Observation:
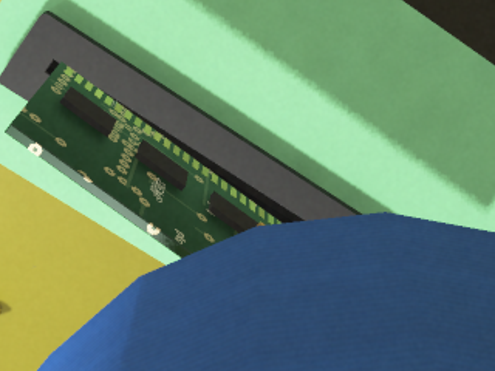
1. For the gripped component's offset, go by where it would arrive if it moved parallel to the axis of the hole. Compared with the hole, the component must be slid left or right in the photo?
Left

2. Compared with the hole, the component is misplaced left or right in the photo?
Right

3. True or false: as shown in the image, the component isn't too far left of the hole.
True

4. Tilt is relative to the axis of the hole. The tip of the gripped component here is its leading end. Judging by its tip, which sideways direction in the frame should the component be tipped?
Left

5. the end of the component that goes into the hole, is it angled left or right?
right

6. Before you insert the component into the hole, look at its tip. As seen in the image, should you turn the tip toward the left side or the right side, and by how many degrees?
The left side, 7 degrees

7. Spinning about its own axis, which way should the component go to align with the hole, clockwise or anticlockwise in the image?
It should go anticlockwise.

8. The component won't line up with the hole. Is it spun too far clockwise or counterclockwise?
It's spun 3° too far clockwise.

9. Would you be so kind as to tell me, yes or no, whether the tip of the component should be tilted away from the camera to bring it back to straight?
Yes

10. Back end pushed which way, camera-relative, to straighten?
Toward the camera.

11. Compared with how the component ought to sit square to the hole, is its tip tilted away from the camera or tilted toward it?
Toward it

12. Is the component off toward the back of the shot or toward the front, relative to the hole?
Toward the front

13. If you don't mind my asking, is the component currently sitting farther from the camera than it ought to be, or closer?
closer

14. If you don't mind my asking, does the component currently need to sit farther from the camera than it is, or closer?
farther
